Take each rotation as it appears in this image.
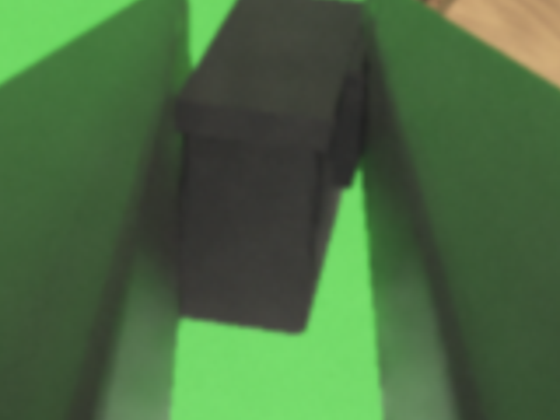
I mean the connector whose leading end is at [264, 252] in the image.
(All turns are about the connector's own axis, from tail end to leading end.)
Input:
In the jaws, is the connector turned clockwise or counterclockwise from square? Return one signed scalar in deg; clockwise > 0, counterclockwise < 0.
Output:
8.9
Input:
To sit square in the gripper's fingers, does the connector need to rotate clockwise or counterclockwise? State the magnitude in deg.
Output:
8.9° counterclockwise
